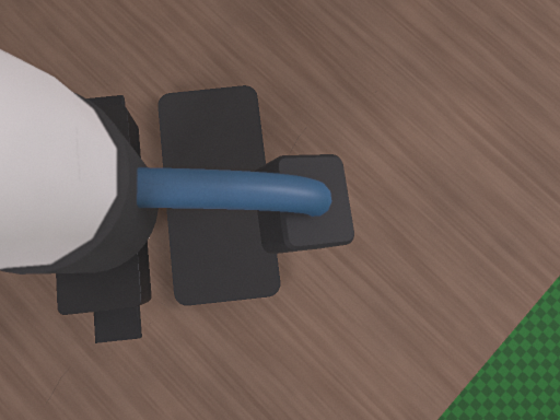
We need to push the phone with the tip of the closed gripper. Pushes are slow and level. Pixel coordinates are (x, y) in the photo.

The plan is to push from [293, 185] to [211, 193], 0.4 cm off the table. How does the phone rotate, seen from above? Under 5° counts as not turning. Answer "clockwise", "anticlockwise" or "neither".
neither
